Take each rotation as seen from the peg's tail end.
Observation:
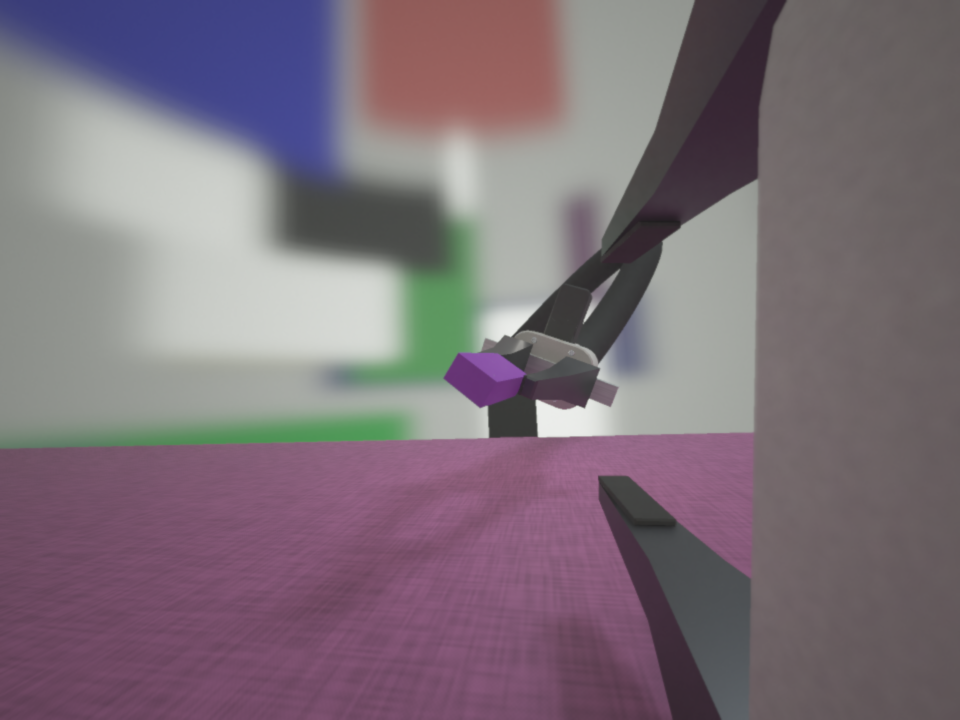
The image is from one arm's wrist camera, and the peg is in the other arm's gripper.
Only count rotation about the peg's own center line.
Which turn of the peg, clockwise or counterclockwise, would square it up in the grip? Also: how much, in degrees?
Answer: Clockwise, 14 degrees
